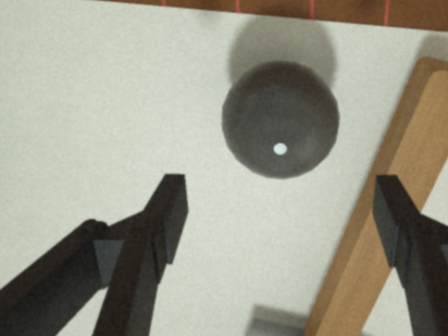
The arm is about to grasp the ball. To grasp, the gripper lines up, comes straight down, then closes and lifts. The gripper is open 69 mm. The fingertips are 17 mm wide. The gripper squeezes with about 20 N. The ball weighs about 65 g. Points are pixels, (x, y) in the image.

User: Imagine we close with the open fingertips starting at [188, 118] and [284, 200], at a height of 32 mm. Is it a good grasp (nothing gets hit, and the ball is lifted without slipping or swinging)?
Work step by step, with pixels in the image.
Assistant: Way in: clear.
The fingers overlap it by 16 mm from their tips.
They meet a corner or a slope.
That's too steep for friction to hold.
Answer: No.
